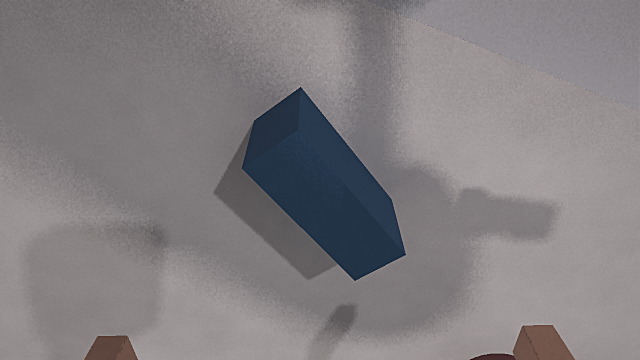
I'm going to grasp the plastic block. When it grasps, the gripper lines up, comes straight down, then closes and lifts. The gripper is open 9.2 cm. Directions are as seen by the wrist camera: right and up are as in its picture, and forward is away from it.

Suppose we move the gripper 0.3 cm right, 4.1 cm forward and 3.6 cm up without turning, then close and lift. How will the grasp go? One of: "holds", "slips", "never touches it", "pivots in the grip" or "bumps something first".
holds

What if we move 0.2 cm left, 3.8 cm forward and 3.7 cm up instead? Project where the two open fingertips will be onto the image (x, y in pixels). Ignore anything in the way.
[176, 190] and [457, 182]

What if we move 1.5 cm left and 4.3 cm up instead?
[69, 171] and [452, 161]

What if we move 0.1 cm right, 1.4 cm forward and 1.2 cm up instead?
[159, 283] and [496, 275]
